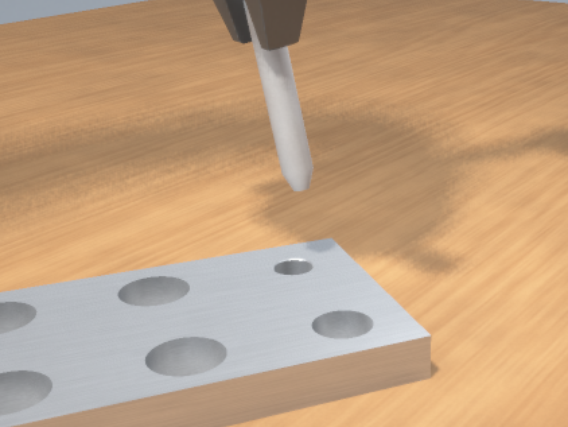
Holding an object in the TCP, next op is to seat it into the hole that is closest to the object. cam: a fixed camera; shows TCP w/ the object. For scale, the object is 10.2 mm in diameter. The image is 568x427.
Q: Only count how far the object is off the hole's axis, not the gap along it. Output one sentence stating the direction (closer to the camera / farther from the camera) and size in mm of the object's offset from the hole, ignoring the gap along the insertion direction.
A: The object is 2.6 mm farther from the camera.
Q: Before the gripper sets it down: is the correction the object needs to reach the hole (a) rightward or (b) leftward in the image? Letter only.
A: b
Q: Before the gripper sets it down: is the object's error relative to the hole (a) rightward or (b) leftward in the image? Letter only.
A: a
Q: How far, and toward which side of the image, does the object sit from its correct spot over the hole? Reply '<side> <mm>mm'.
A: right 4.1mm
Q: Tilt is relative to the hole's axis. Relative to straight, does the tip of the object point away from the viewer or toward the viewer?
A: toward
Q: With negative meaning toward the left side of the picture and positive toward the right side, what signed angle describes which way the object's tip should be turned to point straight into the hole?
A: -9°
